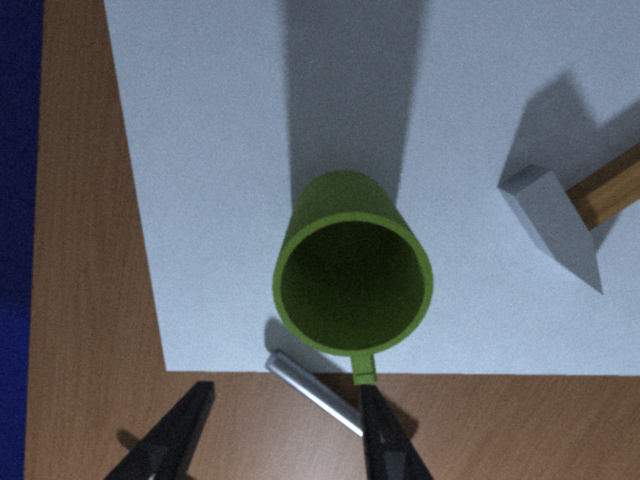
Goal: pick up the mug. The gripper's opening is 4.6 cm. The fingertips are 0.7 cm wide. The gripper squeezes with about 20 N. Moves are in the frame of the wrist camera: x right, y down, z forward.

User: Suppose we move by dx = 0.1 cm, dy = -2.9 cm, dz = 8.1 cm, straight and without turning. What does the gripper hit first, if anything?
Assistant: Nothing

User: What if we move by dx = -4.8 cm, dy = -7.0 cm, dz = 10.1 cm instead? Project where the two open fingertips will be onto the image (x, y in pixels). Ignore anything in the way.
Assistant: (181, 201) and (259, 202)

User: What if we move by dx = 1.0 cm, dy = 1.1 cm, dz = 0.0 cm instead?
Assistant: (247, 422) and (391, 426)
